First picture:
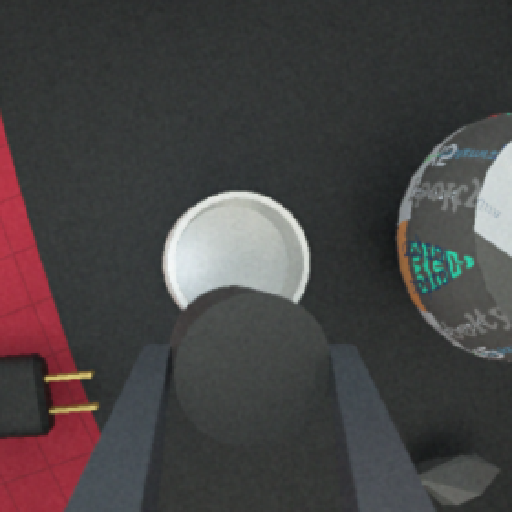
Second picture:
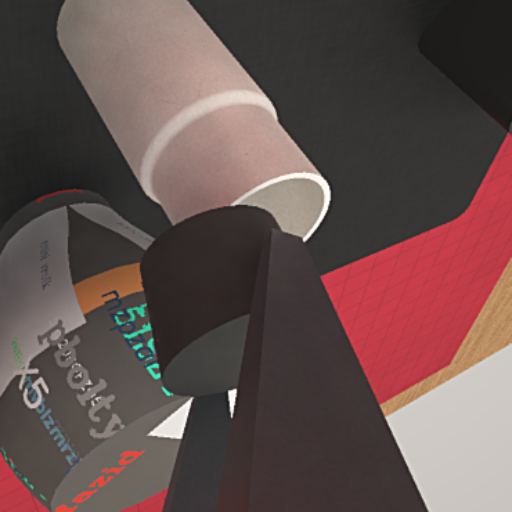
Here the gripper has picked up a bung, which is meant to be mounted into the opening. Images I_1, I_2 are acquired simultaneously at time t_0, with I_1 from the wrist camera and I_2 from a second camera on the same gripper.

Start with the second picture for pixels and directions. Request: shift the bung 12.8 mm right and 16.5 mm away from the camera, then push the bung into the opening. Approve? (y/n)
No. Tilt the bung's back end 10° right, pivoting on its leading end. Then make that move, and guide it straight in.
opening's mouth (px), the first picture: (239, 262)
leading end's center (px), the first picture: (231, 346)
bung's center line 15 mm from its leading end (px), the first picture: (245, 361)
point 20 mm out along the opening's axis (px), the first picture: (248, 262)
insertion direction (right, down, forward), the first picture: [-0.11, 0.14, 0.98]
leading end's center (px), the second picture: (210, 249)
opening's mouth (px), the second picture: (265, 229)
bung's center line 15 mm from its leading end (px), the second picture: (233, 312)
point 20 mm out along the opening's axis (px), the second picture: (312, 295)
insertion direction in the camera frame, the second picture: [-0.49, -0.63, 0.61]
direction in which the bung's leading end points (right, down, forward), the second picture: [-0.34, -0.72, 0.61]
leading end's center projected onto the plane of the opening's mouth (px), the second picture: (198, 230)
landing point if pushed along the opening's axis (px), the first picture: (229, 343)
